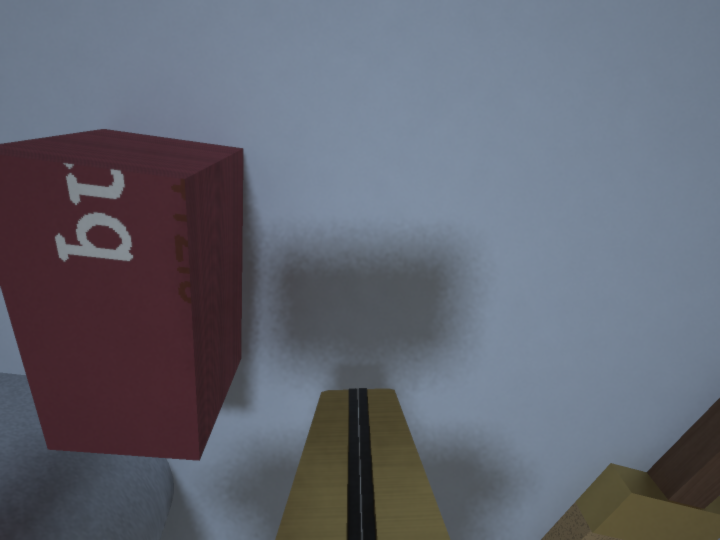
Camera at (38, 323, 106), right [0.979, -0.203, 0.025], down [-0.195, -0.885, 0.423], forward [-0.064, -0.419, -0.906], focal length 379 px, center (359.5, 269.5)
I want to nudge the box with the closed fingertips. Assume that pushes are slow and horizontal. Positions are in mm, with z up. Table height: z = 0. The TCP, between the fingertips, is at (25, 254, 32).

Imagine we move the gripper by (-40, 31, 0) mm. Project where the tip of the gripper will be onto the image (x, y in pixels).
(156, 326)

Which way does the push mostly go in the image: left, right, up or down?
left

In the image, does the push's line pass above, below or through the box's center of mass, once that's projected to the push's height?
Through it

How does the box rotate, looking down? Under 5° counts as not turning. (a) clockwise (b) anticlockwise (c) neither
c
